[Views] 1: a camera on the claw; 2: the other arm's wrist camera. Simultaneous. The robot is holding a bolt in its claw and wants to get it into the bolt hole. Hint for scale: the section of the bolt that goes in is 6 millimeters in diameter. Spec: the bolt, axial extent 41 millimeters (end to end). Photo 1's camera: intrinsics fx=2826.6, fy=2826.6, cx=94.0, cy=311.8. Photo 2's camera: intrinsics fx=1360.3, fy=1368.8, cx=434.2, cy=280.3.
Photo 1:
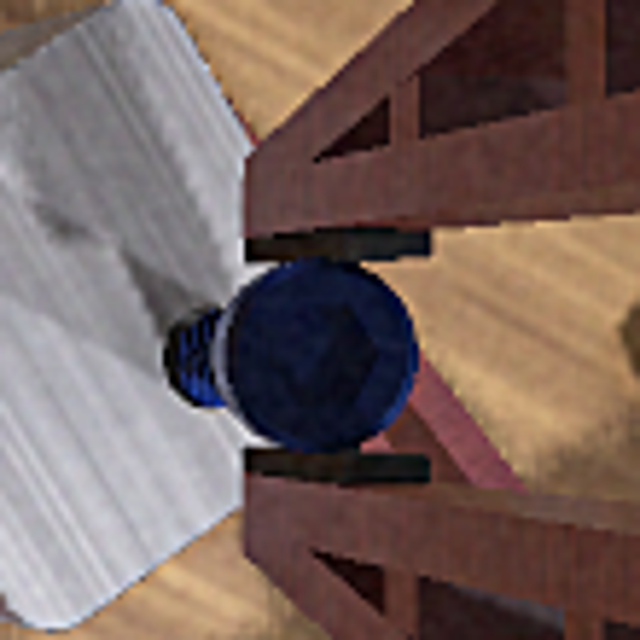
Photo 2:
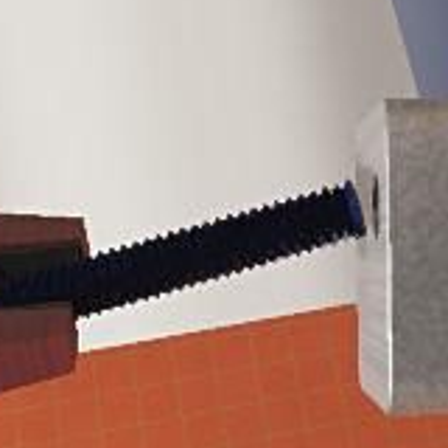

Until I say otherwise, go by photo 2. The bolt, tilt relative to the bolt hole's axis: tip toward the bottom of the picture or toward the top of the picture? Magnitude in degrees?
15° up
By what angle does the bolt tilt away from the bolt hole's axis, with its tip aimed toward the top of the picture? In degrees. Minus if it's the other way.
+15
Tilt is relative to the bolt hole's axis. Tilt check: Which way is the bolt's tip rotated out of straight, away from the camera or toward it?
The tip is rotated 10° toward the camera.
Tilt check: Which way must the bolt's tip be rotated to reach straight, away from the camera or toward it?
The tip must be rotated 10° away from the camera.
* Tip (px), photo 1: (222, 359)
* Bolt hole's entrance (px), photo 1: (210, 357)
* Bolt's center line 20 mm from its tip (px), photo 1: (265, 357)
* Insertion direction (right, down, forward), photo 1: [-0.38, 0.01, 0.92]
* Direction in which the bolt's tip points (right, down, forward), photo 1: [-0.07, 0.02, 1.00]
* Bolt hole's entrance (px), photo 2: (376, 207)
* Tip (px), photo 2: (358, 207)
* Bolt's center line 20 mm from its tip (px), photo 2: (159, 265)
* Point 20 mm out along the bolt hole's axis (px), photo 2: (163, 209)
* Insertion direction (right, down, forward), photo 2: [0.99, -0.02, 0.15]
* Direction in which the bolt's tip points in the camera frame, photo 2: [0.96, -0.27, -0.04]
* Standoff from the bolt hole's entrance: 1.7 mm
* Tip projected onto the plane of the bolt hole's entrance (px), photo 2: (376, 207)
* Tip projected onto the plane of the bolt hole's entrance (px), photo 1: (210, 359)
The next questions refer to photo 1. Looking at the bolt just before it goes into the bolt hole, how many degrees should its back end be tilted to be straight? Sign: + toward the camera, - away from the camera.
-18°
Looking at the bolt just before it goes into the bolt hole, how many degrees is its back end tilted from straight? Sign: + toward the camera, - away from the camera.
+18°
